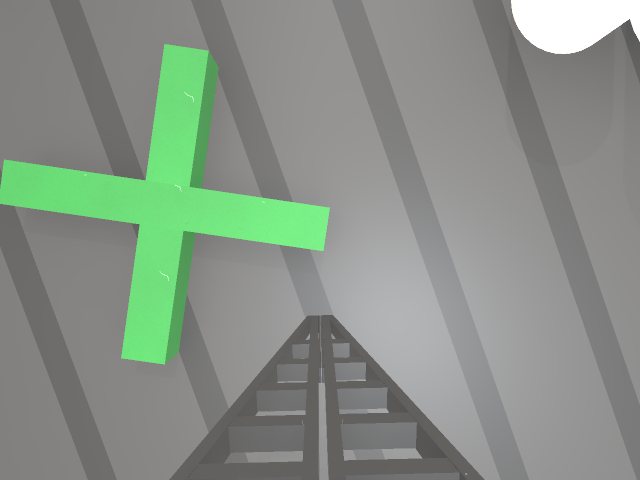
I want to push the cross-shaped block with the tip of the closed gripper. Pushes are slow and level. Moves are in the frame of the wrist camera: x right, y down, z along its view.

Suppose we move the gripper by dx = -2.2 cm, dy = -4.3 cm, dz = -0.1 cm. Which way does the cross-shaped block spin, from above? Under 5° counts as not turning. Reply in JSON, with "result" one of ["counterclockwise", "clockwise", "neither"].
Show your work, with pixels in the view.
The push goes from [320, 320] to [263, 212].
In the view, it goes mostly up.
The center of mass is at [171, 207].
The push's line passes right of the center of mass.
Pushing up, right of the center of mass, turns it counterclockwise.
Answer: {"result": "counterclockwise"}

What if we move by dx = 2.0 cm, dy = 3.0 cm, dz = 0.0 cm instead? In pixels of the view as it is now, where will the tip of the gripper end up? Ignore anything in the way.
[371, 396]
